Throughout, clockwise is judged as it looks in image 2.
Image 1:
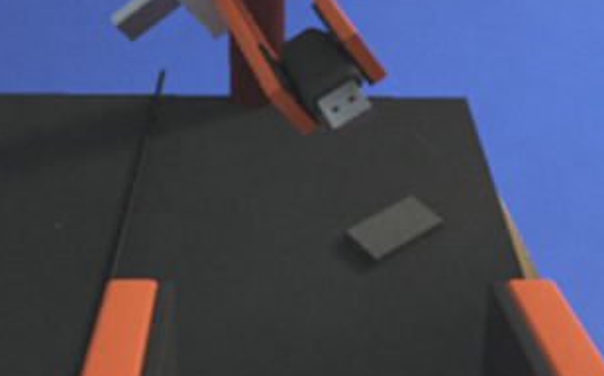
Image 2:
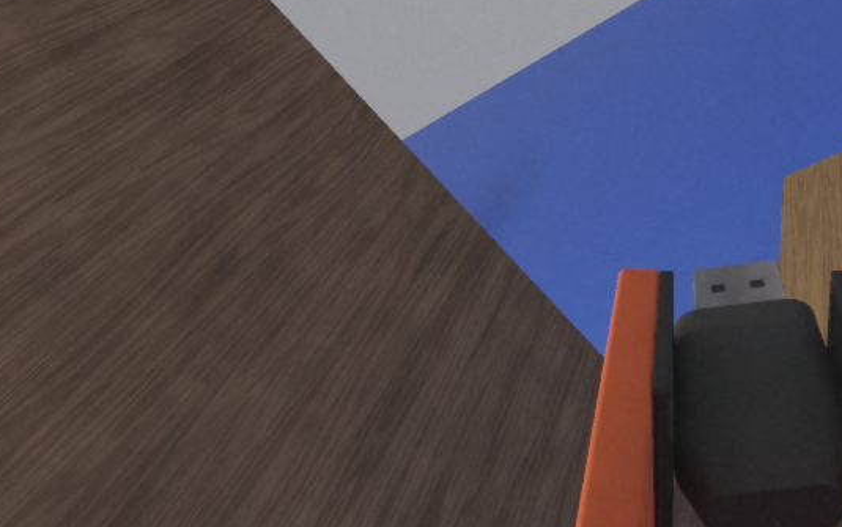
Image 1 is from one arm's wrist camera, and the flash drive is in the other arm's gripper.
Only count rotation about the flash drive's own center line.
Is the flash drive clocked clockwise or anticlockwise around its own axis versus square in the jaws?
anticlockwise
